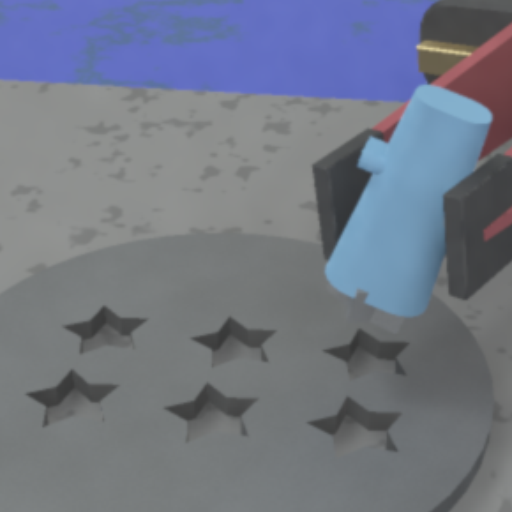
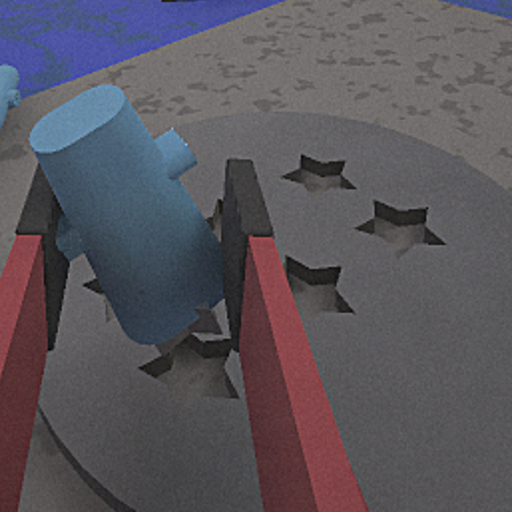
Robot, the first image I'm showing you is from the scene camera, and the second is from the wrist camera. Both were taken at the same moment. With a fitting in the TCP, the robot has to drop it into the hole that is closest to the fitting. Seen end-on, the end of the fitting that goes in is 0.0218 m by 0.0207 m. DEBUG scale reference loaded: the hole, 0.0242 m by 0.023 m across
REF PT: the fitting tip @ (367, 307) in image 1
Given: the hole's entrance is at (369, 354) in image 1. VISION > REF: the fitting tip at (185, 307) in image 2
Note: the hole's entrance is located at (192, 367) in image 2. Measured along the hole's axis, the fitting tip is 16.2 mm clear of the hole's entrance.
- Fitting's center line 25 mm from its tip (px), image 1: (402, 226)
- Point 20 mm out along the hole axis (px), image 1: (373, 290)
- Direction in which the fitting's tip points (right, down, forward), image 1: [-0.26, 0.72, 0.64]
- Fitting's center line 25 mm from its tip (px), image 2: (145, 236)
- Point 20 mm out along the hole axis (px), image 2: (184, 303)
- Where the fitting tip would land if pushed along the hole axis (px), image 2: (191, 358)
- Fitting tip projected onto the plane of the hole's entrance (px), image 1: (364, 358)
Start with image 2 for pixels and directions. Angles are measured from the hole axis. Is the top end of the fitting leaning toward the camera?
Yes
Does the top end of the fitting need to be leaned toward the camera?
No
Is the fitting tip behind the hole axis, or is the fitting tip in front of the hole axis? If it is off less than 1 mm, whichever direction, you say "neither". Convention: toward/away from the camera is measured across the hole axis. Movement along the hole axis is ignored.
Behind
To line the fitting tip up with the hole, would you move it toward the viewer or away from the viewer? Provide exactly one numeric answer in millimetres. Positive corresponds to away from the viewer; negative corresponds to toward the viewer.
-2.3
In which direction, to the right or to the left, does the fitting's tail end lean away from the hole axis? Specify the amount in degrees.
15 deg left
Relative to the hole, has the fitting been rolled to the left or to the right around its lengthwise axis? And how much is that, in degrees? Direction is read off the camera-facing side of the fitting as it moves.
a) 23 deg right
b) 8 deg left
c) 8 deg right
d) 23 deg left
b
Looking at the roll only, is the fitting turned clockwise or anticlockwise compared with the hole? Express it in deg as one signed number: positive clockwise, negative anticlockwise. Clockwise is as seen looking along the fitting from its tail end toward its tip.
8
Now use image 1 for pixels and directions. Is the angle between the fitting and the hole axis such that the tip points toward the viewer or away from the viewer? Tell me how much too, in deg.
2 deg away
